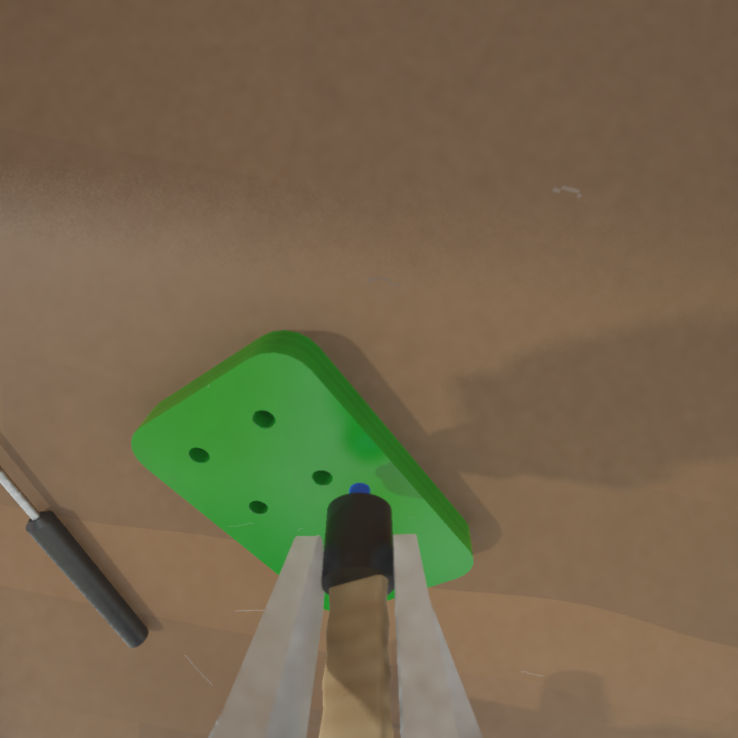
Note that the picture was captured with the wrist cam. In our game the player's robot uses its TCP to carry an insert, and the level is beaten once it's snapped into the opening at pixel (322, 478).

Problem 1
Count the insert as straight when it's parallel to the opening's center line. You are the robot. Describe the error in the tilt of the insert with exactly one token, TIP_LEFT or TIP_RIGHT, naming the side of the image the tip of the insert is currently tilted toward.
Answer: TIP_LEFT
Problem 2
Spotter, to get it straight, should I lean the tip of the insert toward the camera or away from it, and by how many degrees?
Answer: Away from the camera, 6°
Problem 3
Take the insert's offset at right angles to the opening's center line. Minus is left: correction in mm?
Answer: -8.3 mm
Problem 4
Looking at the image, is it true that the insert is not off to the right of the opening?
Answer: No
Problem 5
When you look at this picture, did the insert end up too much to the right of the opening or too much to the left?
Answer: right
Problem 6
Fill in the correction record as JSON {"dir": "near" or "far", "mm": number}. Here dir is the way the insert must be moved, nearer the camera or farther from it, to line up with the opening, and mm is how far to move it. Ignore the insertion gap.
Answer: {"dir": "far", "mm": 4.3}
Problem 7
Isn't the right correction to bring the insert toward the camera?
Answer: No
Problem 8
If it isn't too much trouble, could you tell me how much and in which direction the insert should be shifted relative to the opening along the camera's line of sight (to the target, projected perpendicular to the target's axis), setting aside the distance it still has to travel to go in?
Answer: 4.3 mm away from the camera
